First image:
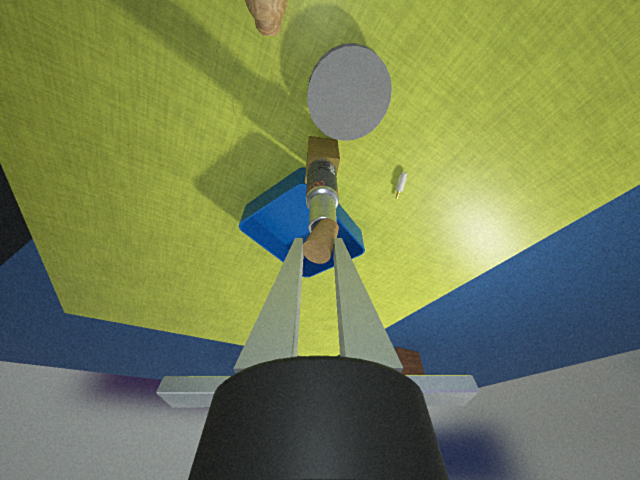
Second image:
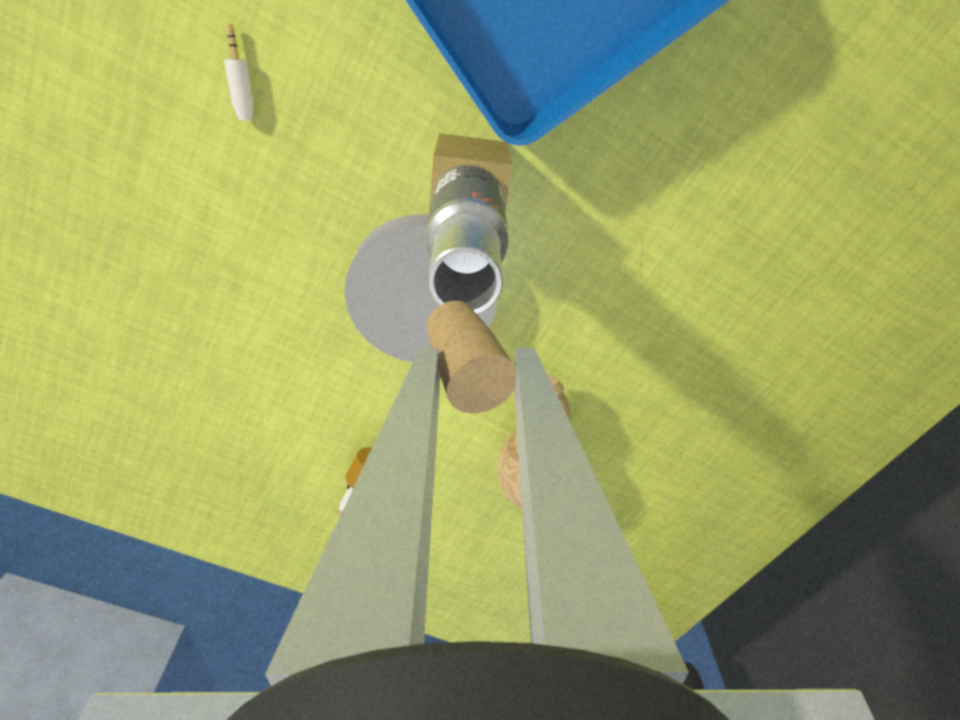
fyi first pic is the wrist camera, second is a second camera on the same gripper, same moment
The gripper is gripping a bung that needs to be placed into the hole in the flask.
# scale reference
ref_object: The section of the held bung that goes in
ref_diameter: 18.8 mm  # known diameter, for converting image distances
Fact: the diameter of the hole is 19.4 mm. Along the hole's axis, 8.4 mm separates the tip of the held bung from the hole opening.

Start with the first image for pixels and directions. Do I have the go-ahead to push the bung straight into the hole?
No. Tilt the bung's rear end 18° right and 8° away from the camera, pivoting on its tip. Shift the bung 4.6 mm left and 9.2 mm away from the camera. Then slide it straight in.
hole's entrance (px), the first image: [322, 228]
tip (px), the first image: [328, 226]
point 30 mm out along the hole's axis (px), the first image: [323, 257]
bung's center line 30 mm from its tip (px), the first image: [316, 252]
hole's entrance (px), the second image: [465, 282]
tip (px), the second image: [451, 322]
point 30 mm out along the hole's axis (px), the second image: [463, 329]
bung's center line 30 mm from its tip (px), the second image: [482, 385]
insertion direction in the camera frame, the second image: [-0.01, -0.52, 0.86]
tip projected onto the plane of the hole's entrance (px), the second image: [452, 310]
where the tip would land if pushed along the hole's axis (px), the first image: [328, 219]
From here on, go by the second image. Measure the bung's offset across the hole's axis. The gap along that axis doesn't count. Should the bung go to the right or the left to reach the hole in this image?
The right
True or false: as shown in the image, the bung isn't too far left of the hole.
False
